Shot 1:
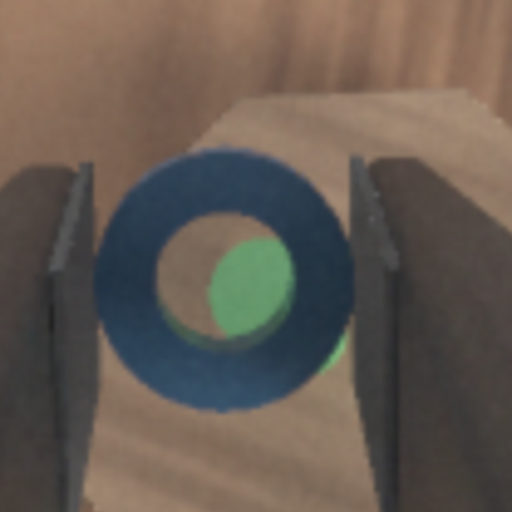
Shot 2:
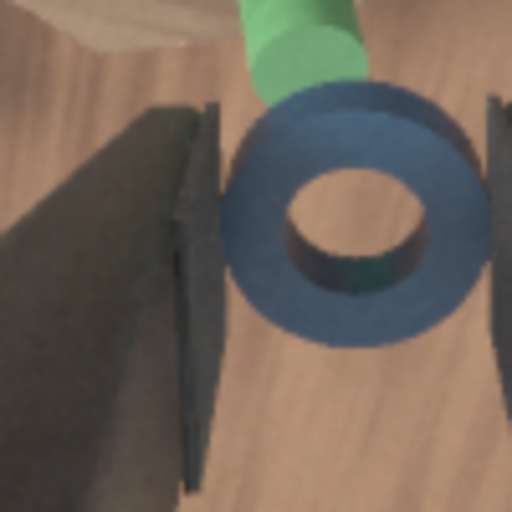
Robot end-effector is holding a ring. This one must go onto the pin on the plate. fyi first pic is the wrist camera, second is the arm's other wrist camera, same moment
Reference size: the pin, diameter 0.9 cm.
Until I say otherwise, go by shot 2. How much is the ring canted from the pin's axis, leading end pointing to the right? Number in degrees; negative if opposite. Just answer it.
6
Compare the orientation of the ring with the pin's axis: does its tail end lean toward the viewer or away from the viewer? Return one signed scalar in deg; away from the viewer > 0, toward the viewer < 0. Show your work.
If it were straight, the ring would be seen about 46° from end-on
It's seen about 28° from end-on
Its tail end leans 46 - 28 = 18° toward the viewer, so its leading end points away from the viewer
Answer: -18
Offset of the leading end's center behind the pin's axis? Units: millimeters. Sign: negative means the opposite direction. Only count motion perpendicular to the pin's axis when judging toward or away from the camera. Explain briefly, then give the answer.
Leading end at [356, 196], pin at [309, 71]
Gap along the axis ≈ 13.5 mm
Pushed straight on, it lands at [329, 71]
Its miss has a component of 3.8 px away from the viewer
Scale that way ≈ 9.89 px/mm
Offset = 3.8 / 9.89 = 0.4 mm
Answer: 0.4
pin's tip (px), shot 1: [264, 293]
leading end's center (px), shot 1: [223, 270]
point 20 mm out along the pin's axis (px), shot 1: [232, 260]
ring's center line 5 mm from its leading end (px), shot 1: [224, 282]
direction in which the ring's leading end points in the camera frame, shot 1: [-0.02, -0.04, 1.00]
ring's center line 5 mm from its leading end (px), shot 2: [355, 232]
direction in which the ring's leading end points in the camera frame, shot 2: [0.01, -0.37, 0.93]
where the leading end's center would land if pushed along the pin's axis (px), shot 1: [246, 291]
